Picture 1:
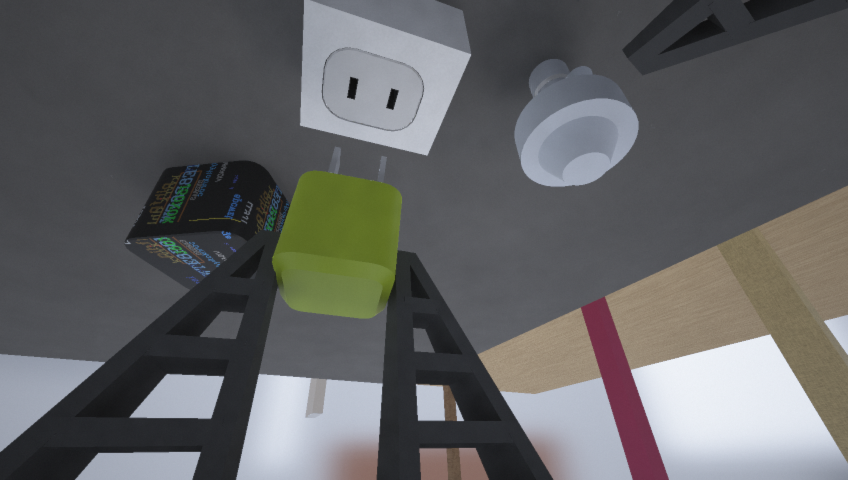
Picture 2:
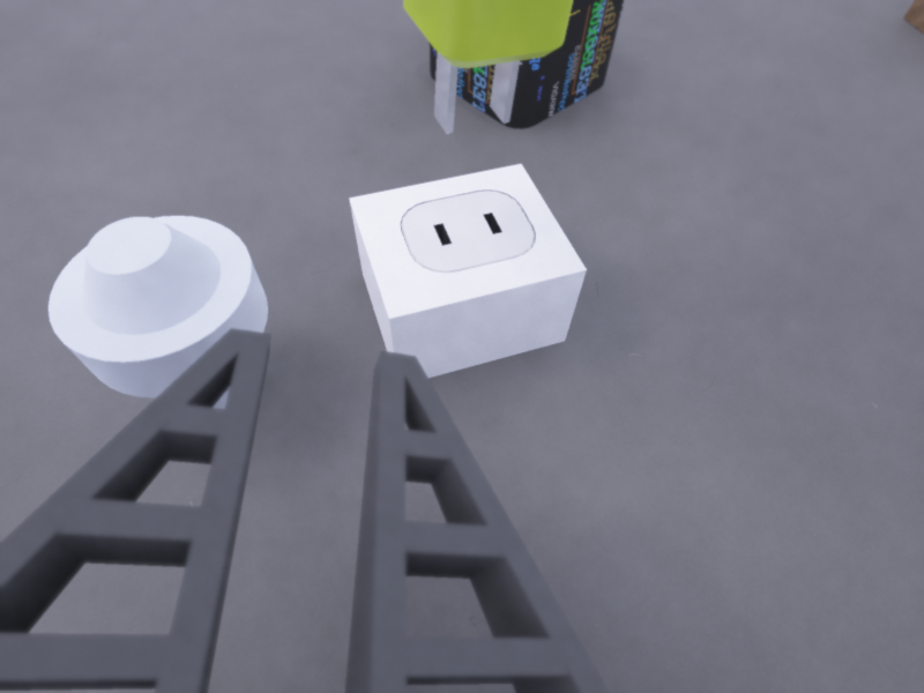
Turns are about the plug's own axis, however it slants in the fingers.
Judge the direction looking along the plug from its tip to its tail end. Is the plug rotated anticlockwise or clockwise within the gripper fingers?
clockwise
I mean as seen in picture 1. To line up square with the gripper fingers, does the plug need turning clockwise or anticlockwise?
clockwise
